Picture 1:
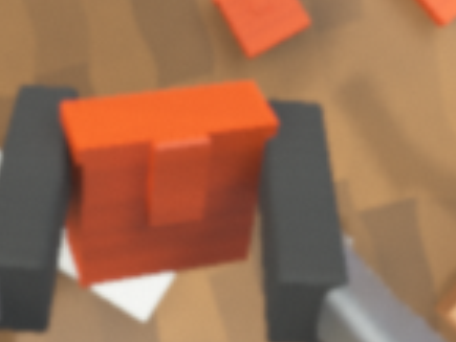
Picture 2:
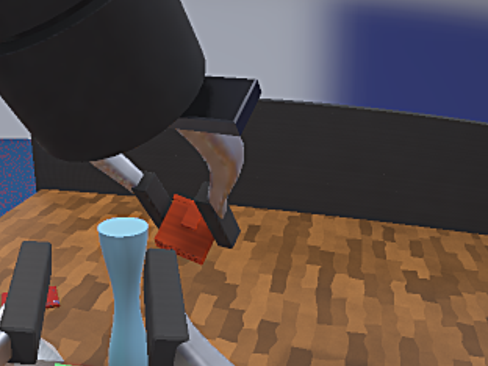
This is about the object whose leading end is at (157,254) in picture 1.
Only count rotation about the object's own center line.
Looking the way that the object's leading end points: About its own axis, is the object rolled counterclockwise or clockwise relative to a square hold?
counterclockwise

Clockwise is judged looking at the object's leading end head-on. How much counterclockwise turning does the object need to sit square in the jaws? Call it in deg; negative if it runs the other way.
18.7

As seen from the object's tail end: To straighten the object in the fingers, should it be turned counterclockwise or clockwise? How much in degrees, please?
18.7° clockwise
